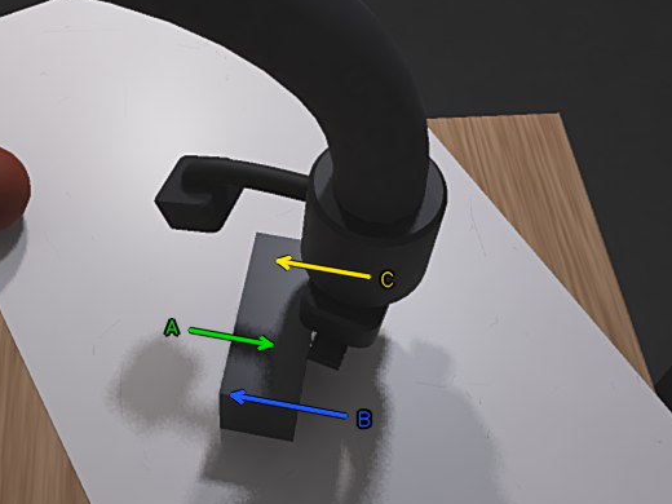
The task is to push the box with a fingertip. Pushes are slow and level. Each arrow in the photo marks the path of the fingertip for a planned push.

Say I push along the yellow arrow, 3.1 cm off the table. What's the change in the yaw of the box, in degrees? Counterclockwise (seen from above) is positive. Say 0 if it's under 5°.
35
